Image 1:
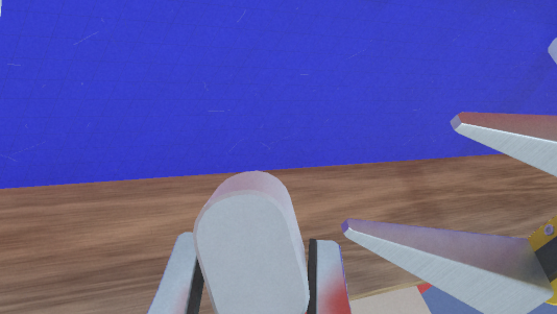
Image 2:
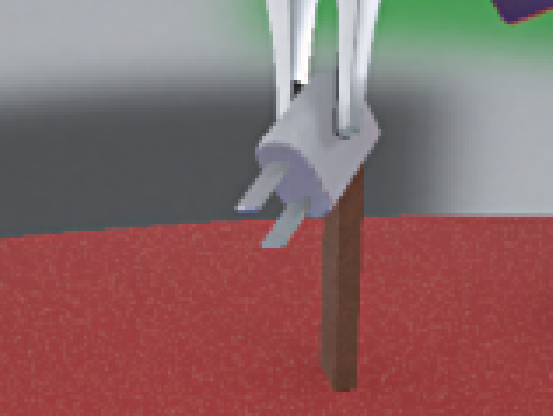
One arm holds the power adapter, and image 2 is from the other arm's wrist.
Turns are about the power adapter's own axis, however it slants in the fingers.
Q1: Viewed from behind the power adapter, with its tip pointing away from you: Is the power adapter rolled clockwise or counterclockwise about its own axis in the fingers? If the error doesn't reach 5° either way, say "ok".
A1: Counterclockwise
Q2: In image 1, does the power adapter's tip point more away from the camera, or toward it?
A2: Away
